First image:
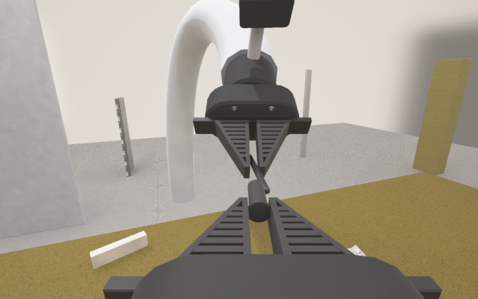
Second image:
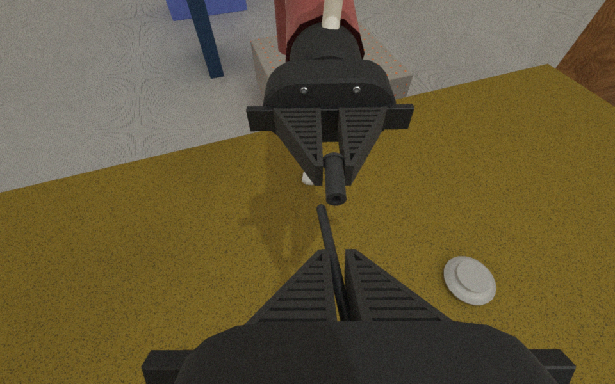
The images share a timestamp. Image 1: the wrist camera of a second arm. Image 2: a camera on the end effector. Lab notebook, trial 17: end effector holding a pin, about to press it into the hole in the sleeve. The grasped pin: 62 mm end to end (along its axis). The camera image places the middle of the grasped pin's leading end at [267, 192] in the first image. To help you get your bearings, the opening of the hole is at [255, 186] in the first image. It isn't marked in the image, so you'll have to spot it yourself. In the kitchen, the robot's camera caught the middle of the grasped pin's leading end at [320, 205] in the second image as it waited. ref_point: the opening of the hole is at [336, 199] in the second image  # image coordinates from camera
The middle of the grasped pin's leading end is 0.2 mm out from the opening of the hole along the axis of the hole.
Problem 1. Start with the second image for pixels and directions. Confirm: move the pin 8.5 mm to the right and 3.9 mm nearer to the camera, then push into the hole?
No. Swing the pin's tail end 9 deg to the left, pivoting on its tip. Then make that move, and slide it straight in.

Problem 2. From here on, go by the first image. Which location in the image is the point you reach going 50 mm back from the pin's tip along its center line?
[252, 162]

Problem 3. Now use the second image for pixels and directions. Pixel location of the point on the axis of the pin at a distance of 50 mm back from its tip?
[341, 297]

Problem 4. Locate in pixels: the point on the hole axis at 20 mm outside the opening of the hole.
[338, 232]

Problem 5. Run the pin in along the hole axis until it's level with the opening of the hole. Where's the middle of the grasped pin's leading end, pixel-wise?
[320, 204]

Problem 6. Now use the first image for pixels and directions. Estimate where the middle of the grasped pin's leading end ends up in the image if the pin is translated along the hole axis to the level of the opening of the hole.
[267, 192]
